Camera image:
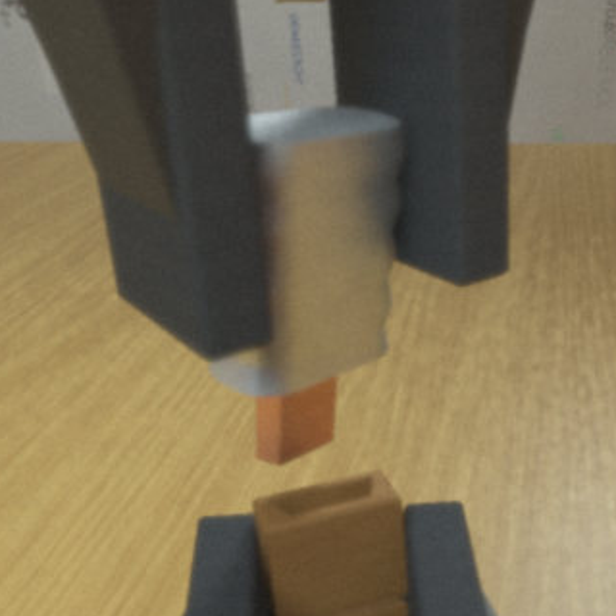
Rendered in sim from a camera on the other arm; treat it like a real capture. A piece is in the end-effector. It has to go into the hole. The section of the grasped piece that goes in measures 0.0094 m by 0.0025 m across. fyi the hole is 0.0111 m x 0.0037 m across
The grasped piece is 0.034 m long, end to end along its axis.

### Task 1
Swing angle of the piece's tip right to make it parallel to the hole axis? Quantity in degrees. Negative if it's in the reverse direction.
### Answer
+7

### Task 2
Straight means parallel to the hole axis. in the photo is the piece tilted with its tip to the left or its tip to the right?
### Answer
left

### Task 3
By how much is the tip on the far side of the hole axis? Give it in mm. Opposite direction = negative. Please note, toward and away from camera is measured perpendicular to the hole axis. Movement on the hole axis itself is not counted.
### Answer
+4.8

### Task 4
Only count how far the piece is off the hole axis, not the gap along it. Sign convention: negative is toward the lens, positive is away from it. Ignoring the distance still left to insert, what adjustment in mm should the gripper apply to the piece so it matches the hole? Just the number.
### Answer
-4.8

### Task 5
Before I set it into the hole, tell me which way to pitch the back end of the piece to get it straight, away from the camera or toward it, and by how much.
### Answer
Away from the camera by 4°

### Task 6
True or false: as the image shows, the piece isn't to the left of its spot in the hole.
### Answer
False

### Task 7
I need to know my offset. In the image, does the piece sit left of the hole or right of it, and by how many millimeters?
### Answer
Left of it, 2.3 mm

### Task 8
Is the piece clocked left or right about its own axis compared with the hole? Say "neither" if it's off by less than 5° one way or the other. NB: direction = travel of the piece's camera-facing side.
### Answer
right
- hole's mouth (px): (326, 497)
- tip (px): (298, 449)
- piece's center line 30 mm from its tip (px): (310, 164)
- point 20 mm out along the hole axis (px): (308, 311)
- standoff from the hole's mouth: 3.1 mm
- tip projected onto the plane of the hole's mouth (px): (301, 475)
